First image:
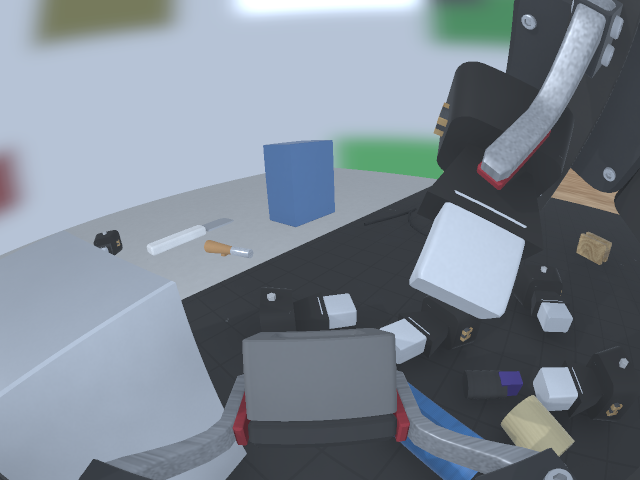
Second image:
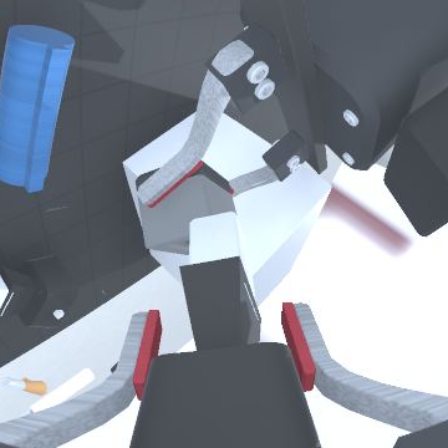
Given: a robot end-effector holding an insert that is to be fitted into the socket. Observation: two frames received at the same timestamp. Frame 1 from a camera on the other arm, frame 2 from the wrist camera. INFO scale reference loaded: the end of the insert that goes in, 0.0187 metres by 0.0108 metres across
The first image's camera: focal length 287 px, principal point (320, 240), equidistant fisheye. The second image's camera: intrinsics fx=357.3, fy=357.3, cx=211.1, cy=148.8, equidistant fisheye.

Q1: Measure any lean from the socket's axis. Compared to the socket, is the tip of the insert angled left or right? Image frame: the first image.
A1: Left.

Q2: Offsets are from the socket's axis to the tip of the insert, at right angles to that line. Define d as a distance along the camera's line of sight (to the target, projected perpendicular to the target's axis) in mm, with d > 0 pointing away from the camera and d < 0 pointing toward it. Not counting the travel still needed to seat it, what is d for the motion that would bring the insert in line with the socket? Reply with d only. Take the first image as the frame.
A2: 9.6

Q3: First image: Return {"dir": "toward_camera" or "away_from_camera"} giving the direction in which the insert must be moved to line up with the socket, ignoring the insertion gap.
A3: {"dir": "away_from_camera"}

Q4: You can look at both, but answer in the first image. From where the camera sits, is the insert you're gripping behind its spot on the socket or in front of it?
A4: In front

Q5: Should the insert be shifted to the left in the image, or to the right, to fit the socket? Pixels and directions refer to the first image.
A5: It should be shifted to the left.

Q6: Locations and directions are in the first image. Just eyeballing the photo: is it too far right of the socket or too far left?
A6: It's too far right.

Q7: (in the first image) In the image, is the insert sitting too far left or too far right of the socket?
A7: Right
